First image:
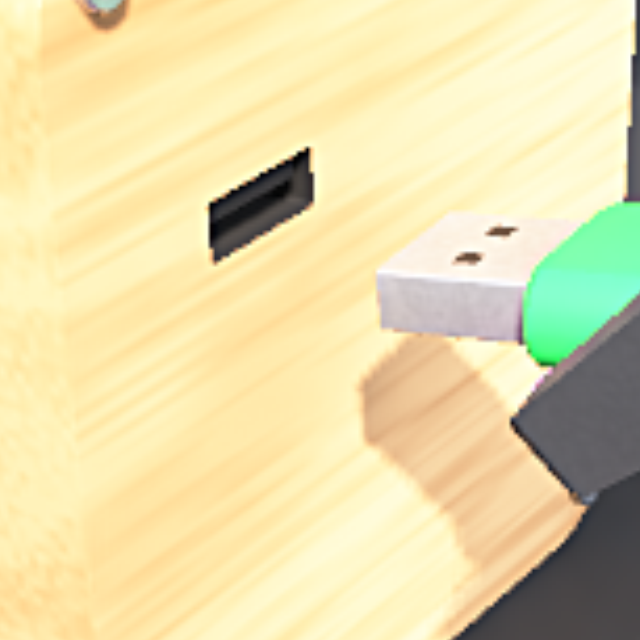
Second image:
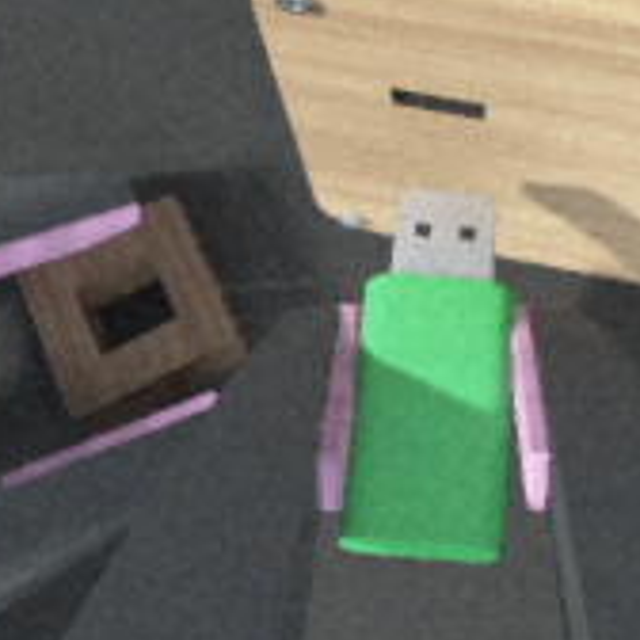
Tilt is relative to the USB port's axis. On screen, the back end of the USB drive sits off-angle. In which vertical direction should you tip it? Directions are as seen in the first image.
Down
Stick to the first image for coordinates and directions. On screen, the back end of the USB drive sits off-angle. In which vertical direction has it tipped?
Up
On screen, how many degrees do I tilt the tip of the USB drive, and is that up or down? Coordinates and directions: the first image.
9.1°, up
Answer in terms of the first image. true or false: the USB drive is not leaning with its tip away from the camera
true
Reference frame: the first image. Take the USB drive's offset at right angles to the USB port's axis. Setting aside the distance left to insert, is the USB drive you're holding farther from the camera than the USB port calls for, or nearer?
Farther
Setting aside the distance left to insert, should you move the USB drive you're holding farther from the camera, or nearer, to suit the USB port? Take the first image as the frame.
Nearer
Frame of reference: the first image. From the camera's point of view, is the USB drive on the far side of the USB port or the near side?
The far side
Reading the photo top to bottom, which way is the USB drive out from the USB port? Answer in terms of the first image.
Toward the bottom
